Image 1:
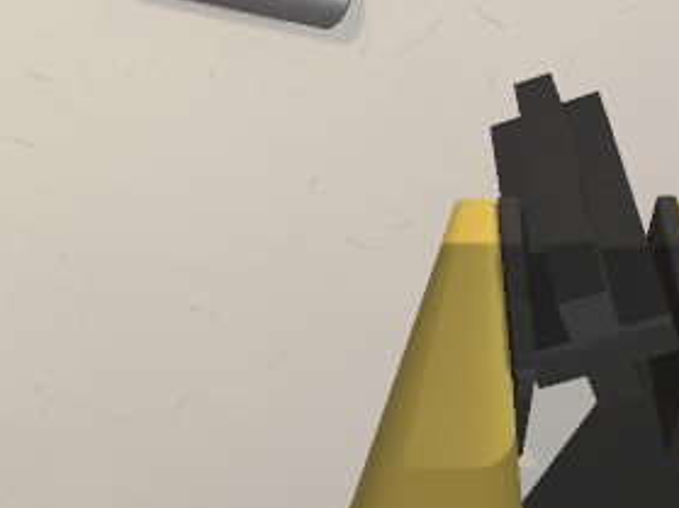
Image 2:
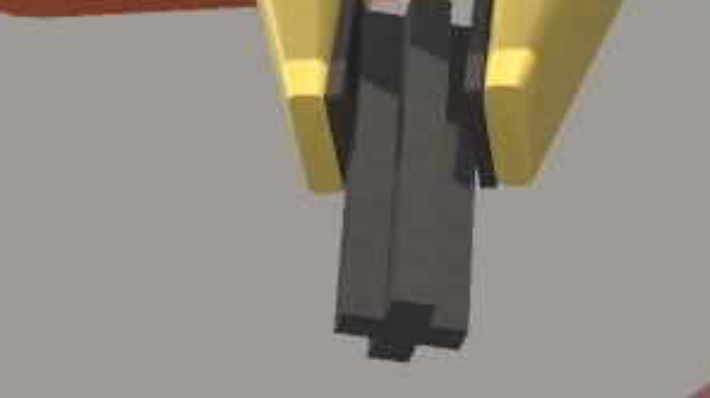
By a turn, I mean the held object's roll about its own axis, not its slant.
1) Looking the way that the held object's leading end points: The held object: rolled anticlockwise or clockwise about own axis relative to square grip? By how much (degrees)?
21° anticlockwise
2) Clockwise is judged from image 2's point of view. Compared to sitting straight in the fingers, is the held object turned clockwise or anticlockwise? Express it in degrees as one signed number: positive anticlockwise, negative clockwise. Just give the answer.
-21
